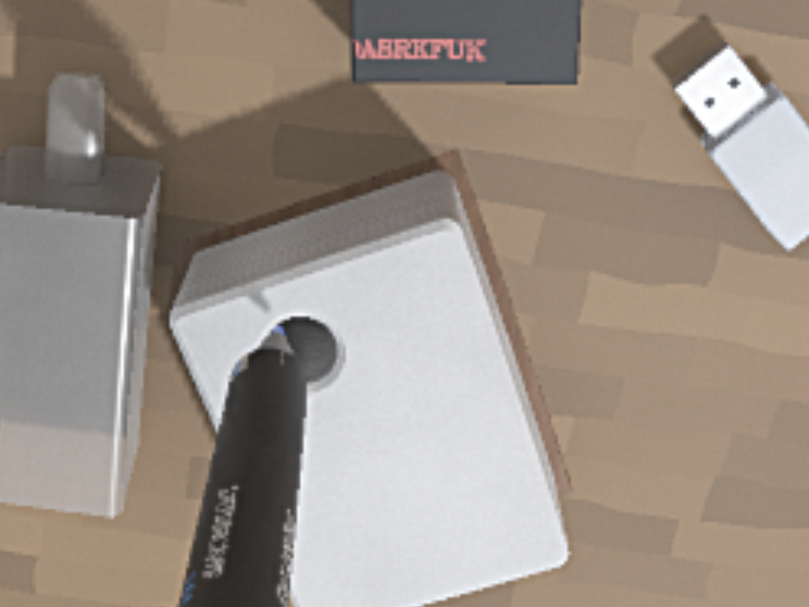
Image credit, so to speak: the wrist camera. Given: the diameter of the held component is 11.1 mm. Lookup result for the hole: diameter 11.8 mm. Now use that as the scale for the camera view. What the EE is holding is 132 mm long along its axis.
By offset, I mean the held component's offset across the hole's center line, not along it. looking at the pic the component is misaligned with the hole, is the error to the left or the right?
to the left
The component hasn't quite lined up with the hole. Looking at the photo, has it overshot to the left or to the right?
It has overshot to the left.
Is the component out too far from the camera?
No
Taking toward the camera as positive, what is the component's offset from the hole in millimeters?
5 mm
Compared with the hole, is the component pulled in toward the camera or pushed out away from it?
Pulled in
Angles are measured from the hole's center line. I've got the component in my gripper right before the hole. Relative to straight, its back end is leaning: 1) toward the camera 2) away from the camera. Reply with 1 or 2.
1
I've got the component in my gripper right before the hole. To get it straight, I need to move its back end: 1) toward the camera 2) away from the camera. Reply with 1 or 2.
2
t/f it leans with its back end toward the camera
true
